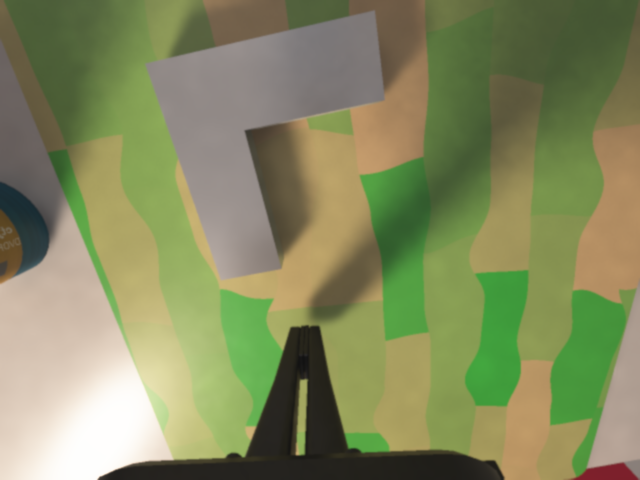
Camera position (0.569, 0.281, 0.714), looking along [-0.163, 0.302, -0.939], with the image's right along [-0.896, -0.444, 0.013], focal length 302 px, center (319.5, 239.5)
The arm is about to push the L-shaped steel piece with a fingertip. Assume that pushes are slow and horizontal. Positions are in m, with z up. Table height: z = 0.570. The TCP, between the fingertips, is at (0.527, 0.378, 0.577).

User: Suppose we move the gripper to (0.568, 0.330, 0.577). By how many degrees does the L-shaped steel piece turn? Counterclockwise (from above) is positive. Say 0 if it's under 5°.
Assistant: 0
